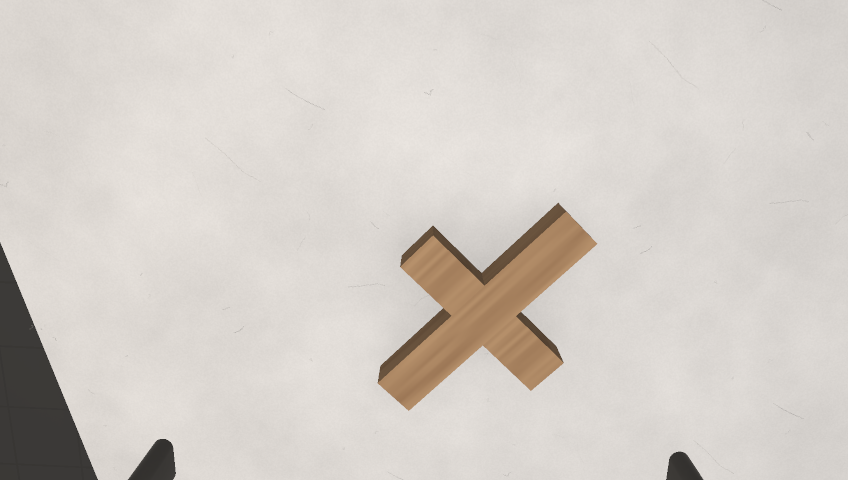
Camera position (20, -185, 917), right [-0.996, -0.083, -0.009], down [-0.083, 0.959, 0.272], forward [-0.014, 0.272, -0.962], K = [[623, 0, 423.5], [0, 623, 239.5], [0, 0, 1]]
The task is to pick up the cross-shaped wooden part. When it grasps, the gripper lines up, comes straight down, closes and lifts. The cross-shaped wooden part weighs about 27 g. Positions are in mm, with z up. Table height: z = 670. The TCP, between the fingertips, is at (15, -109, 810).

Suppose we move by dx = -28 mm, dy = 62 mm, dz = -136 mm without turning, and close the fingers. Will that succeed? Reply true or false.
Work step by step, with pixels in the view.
Open fingertips: (367, 397) and (590, 402)
Their height above the table: 4 mm
Way in: clear.
The fingers overlap it by 11 mm from their tips.
They only catch its edge, so the first finger pushes it aside.
Answer: false
